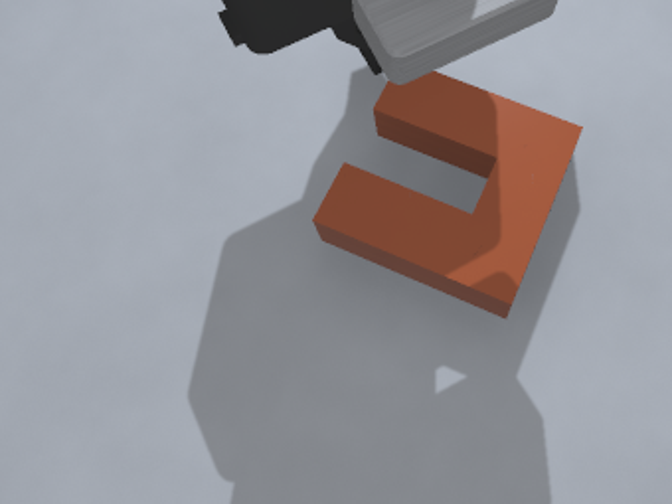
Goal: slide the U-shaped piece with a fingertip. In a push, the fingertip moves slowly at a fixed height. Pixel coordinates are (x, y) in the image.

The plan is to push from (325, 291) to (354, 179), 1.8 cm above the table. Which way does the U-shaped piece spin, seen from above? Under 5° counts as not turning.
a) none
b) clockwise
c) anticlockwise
b

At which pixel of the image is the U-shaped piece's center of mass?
(460, 187)

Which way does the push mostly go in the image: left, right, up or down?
up
